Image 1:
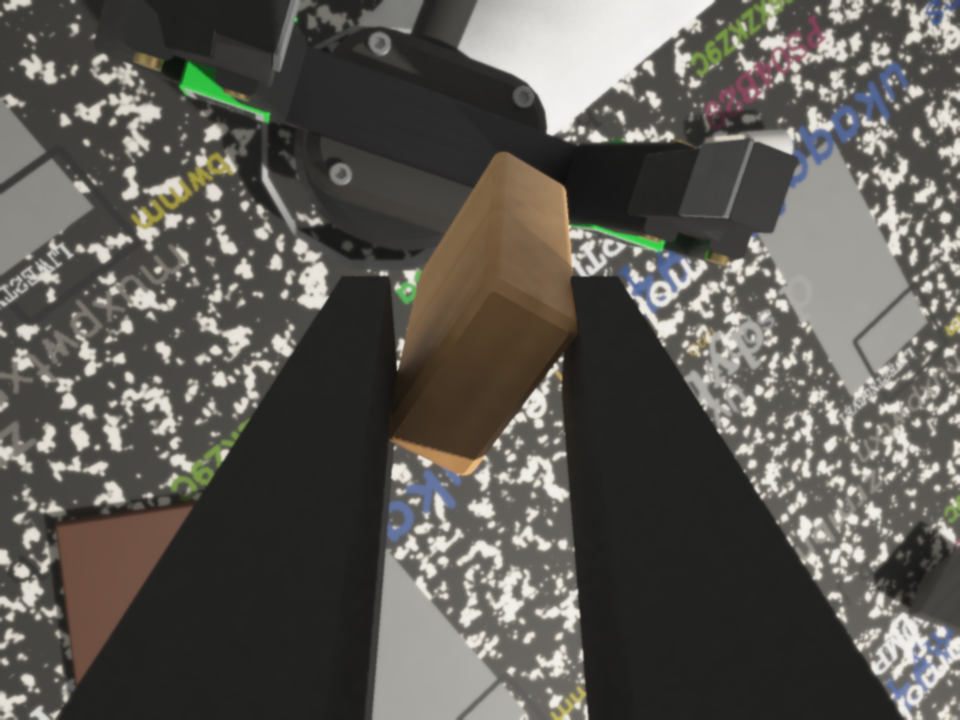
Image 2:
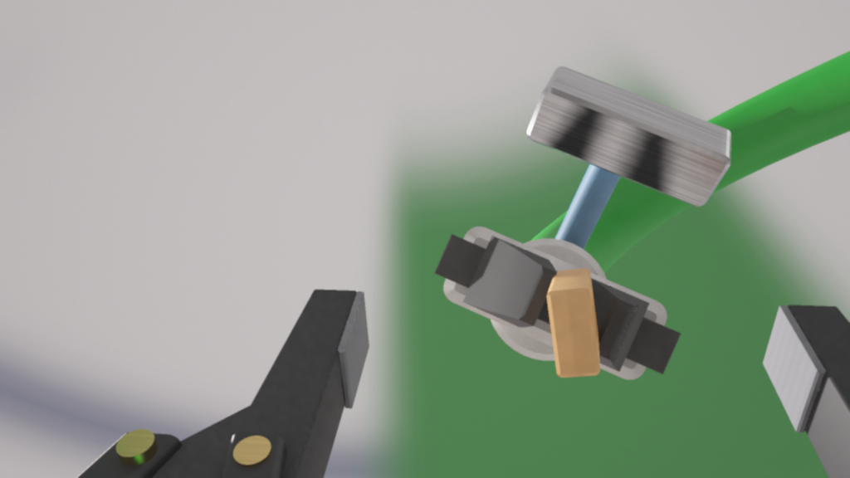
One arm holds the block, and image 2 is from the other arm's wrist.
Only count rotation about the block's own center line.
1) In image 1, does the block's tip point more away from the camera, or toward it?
away
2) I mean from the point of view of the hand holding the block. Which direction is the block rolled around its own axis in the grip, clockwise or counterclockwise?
clockwise
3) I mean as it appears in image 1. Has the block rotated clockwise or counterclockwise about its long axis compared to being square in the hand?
clockwise
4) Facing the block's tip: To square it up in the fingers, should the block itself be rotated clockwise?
yes
